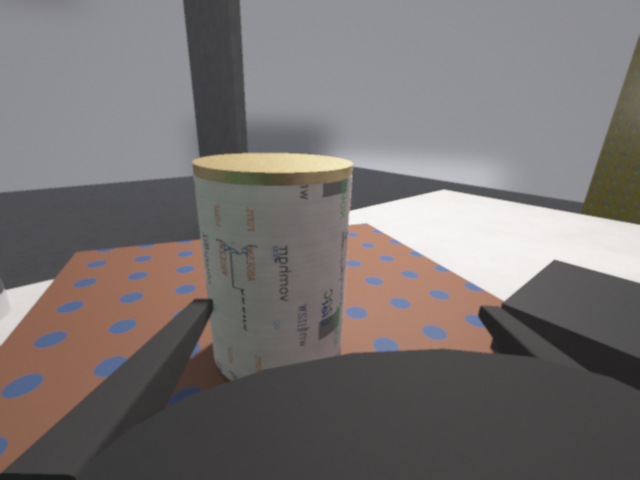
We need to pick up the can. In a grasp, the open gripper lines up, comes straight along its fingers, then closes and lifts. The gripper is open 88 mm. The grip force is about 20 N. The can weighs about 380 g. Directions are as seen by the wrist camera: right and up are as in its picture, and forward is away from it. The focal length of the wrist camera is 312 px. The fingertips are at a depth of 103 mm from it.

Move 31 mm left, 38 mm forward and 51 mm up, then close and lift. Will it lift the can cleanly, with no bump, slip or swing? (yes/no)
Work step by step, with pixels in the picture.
Open fingertips: (173, 174) and (367, 179)
Their height above the table: 104 mm
Way in: clear.
The fingers overlap it by 26 mm from their tips.
Width at the pads: 70 mm
Once gripped, the pads press on it about 20° from head-on.
Weight: about 380 g
Center of mass: (277, 265)
The pads can hold that.
Answer: yes
